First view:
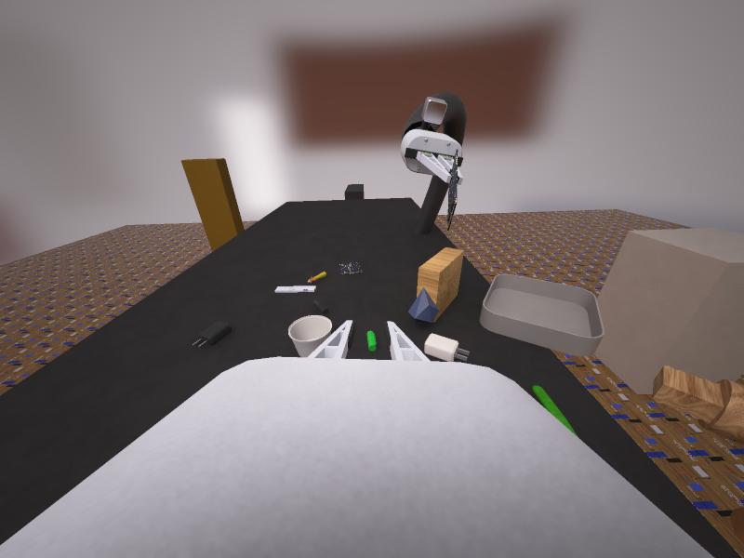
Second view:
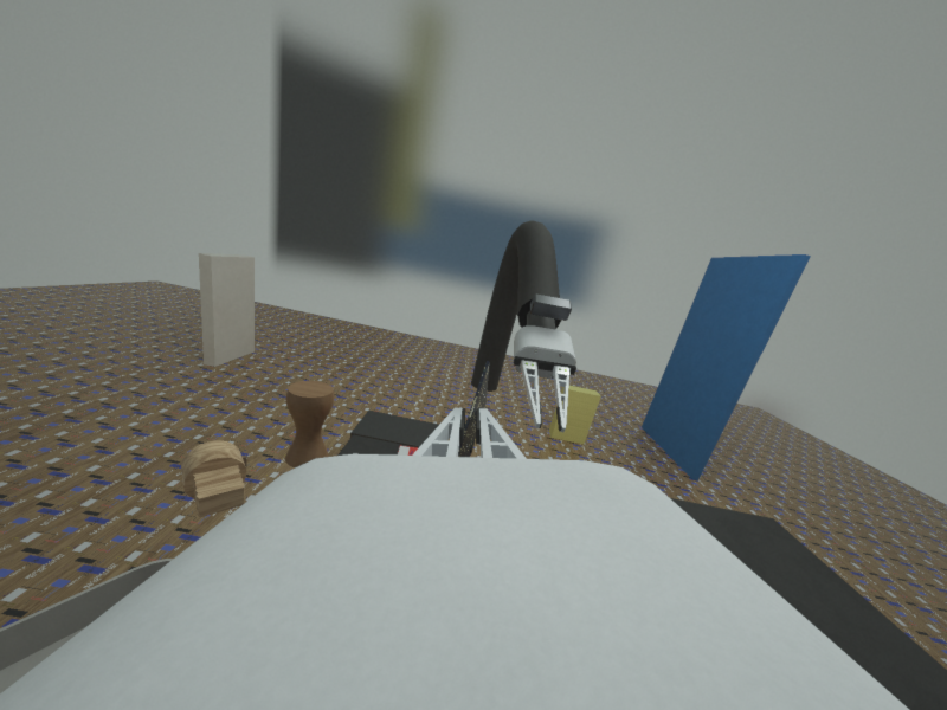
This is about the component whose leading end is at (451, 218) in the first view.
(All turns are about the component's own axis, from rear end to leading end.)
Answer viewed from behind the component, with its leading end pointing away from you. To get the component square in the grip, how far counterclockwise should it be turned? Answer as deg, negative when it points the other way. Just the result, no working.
+16
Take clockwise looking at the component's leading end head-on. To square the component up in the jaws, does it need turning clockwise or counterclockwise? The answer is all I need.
Clockwise
